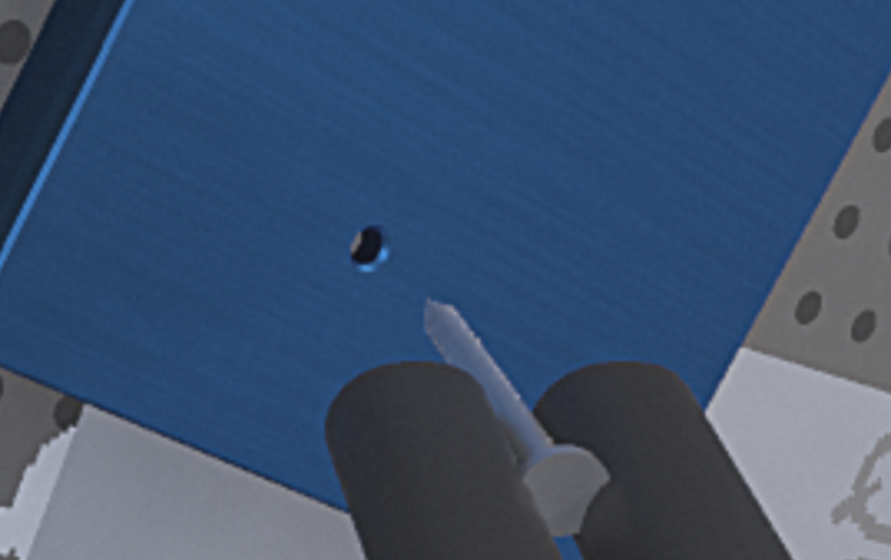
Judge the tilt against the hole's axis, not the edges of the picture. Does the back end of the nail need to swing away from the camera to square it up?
Yes
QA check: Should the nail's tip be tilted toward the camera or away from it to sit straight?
The tip should be tilted 23° toward the camera.
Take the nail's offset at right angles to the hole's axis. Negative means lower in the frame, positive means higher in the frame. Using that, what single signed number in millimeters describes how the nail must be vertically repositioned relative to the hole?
+2 mm
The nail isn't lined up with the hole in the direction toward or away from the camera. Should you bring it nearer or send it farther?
Farther
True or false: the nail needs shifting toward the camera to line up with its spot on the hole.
False
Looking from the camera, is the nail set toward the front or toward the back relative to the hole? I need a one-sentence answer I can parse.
It is set toward the front.
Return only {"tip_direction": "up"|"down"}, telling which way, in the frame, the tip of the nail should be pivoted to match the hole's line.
{"tip_direction": "down"}
